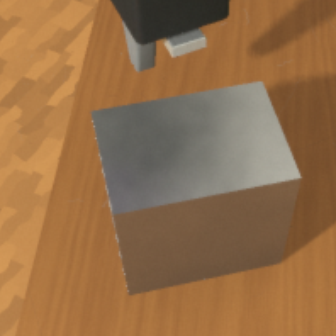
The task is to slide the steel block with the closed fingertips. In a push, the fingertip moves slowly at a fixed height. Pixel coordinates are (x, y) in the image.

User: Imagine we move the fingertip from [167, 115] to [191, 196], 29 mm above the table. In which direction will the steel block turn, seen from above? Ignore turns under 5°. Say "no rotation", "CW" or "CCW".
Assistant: no rotation
